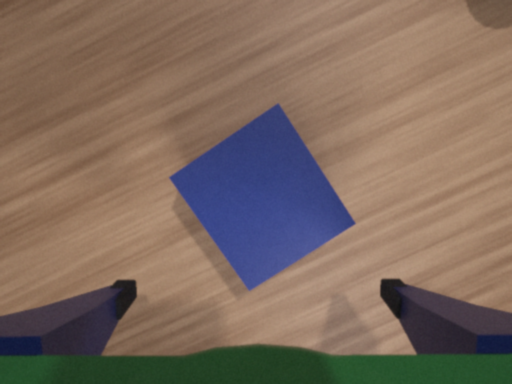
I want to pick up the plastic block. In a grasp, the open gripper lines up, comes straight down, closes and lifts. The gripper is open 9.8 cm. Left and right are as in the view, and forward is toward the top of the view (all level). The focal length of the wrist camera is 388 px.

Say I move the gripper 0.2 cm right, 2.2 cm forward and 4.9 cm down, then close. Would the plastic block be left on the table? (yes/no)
no

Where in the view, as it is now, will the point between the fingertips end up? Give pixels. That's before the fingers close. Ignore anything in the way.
[261, 209]

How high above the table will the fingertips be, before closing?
1.1 cm

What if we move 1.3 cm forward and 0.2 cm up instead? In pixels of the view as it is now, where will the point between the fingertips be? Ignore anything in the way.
[258, 259]

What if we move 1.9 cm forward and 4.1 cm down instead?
[258, 219]

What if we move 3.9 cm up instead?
[258, 340]

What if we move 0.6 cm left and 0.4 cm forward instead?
[243, 277]

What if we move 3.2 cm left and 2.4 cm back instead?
[180, 343]

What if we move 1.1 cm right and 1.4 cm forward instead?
[286, 253]

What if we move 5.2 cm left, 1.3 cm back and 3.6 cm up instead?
[95, 372]
